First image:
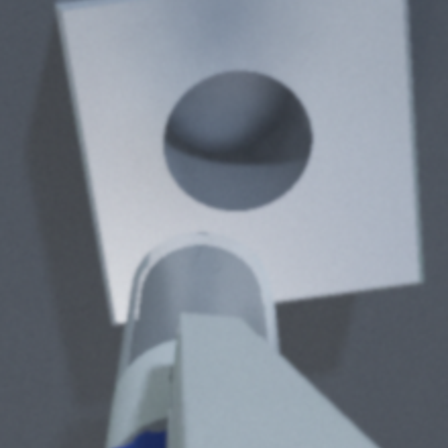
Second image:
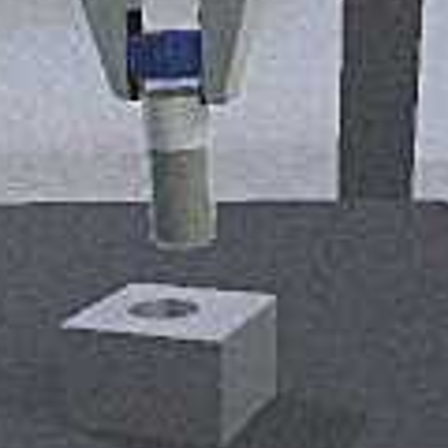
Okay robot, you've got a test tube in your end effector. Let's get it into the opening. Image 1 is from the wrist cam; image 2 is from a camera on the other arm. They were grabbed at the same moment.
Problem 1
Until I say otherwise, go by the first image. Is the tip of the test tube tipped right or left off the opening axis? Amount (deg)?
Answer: right, 4°
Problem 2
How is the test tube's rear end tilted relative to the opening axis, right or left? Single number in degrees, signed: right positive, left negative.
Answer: -4
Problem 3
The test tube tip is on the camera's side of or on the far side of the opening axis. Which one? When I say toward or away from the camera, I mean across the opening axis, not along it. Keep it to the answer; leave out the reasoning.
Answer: far side
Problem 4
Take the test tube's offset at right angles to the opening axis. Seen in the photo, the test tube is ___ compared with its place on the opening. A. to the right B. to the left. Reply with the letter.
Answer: B
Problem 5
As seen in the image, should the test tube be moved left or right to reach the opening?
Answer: Right
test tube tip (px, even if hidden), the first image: [201, 292]
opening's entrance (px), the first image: [237, 142]
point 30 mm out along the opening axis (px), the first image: [263, 241]
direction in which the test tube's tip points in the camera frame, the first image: [0.03, -0.37, 0.93]
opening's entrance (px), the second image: [164, 309]
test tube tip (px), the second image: [183, 240]
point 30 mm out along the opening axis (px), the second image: [160, 199]
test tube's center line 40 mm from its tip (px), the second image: [173, 78]
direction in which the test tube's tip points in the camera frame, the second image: [0.06, 0.89, 0.45]
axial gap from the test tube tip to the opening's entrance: 21.3 mm
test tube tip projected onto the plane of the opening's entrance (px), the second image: [186, 319]
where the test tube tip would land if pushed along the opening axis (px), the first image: [192, 217]
